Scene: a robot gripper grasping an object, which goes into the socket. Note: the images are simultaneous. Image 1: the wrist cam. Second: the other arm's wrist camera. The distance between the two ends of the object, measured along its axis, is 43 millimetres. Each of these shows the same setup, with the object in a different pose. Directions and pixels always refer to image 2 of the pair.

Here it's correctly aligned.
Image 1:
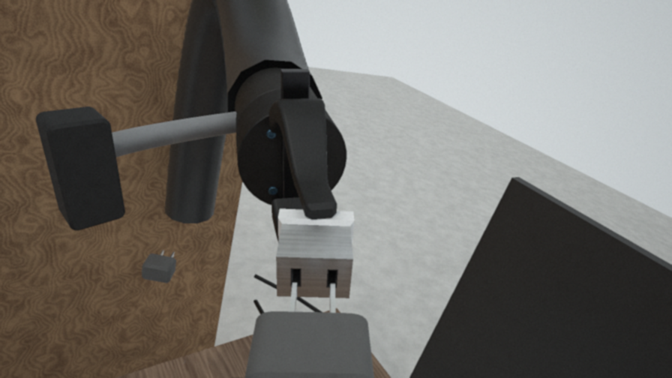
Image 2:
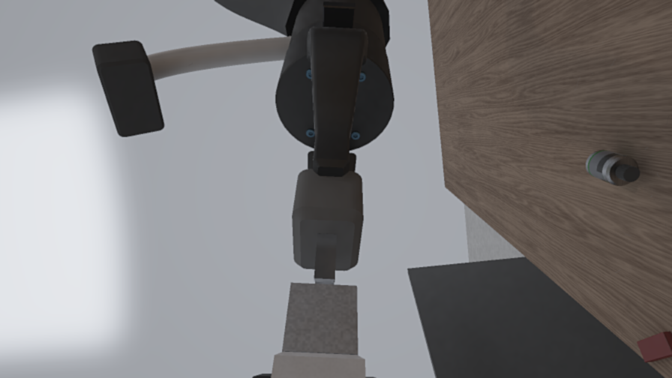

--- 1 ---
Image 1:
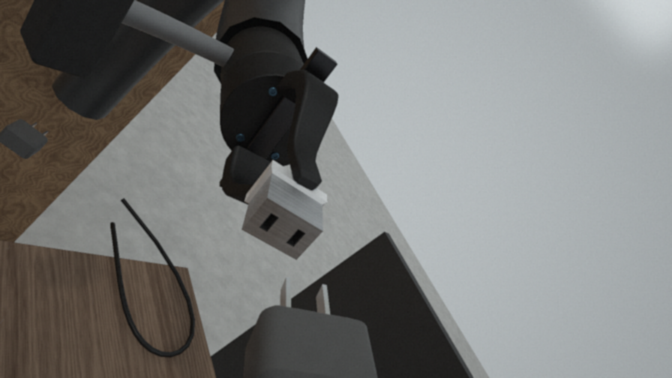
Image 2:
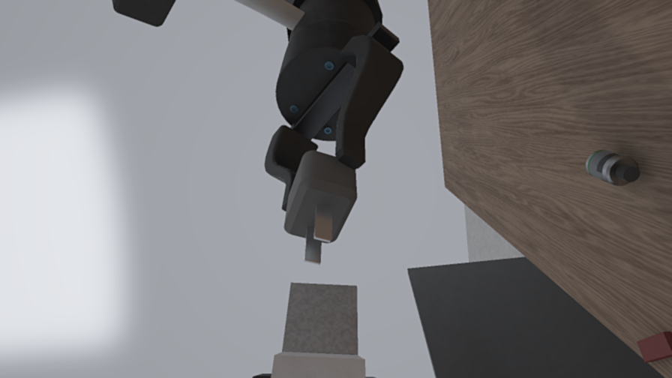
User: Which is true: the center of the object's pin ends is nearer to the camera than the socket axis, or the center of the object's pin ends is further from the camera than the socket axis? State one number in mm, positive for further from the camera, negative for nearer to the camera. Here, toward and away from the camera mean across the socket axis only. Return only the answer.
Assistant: 8.8
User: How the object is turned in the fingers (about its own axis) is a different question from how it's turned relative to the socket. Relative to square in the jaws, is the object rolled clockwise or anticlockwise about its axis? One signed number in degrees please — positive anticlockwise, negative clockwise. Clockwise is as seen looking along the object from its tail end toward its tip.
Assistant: -18.1
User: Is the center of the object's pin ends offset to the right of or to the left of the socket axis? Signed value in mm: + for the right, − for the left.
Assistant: -3.1
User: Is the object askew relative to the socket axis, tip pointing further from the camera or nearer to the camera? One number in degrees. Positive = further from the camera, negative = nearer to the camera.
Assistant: -4.1
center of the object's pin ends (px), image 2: (317, 251)
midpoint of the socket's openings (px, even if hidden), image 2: (322, 309)
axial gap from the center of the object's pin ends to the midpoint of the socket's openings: 28.6 mm

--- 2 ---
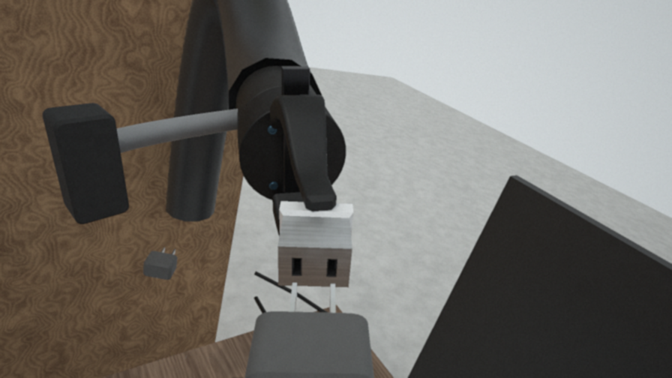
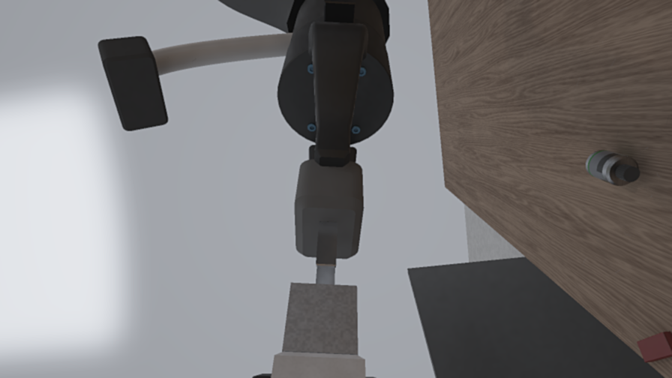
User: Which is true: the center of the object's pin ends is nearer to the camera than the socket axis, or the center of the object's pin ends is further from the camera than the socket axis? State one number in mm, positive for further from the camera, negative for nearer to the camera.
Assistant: 0.0
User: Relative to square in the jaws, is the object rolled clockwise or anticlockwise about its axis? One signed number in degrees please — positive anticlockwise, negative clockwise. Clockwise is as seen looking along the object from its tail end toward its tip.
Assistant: 0.0
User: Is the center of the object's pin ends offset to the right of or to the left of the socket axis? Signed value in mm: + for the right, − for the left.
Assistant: 0.2
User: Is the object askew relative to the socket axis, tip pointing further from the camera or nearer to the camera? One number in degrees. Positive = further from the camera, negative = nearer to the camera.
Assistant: 0.1
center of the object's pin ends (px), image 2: (325, 278)
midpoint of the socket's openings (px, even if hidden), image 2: (322, 309)
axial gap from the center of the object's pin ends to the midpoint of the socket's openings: 10.9 mm

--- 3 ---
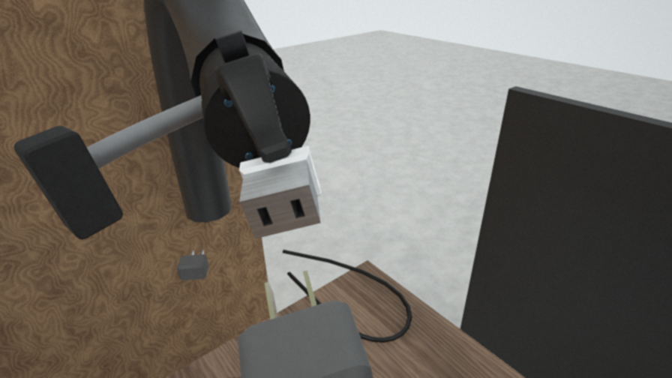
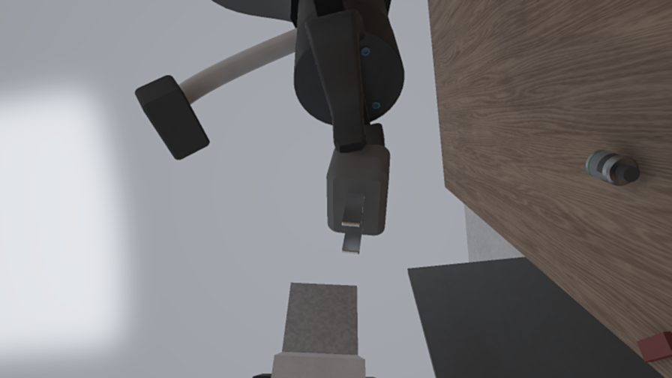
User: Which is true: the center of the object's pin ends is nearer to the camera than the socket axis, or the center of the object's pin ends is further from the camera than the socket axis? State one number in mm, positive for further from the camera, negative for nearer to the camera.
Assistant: 0.1
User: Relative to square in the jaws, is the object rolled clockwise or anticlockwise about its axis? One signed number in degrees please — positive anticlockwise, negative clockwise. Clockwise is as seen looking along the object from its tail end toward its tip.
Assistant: 11.5
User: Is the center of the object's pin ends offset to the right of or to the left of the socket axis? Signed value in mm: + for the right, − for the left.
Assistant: 8.3
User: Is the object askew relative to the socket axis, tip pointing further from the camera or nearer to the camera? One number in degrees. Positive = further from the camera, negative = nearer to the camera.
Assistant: -7.7
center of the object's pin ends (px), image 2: (350, 239)
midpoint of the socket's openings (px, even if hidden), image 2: (322, 309)
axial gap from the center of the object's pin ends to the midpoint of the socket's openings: 27.6 mm

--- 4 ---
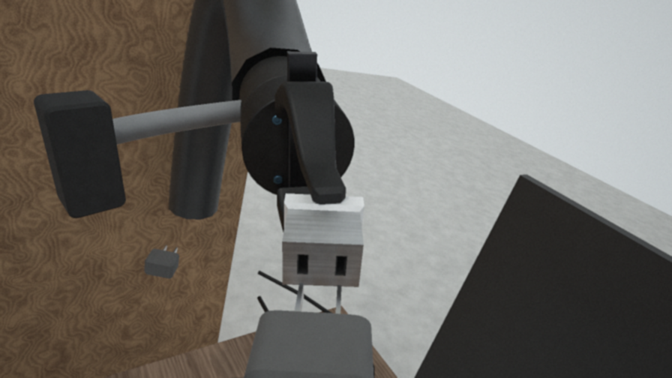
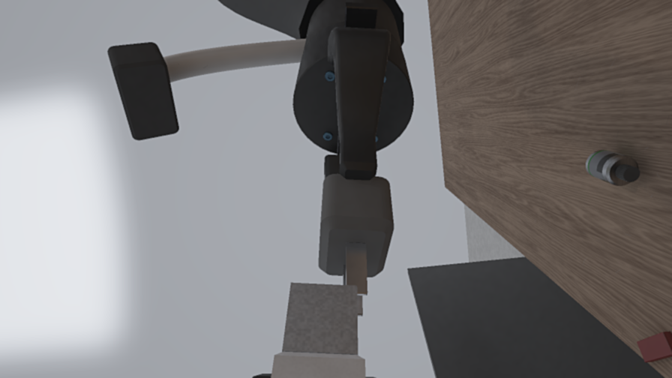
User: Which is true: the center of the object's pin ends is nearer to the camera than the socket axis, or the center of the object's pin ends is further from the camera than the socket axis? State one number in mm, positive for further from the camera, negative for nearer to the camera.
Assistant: 0.2
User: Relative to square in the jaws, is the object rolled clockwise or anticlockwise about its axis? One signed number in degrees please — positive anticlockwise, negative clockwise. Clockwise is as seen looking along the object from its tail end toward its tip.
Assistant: 1.0
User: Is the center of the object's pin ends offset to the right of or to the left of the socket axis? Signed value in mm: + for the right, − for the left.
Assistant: 9.4
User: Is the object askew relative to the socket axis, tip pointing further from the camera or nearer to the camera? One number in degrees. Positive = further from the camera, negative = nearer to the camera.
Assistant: 2.9
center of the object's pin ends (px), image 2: (354, 305)
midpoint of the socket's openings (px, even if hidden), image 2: (322, 309)
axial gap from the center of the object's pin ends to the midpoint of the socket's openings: 1.8 mm
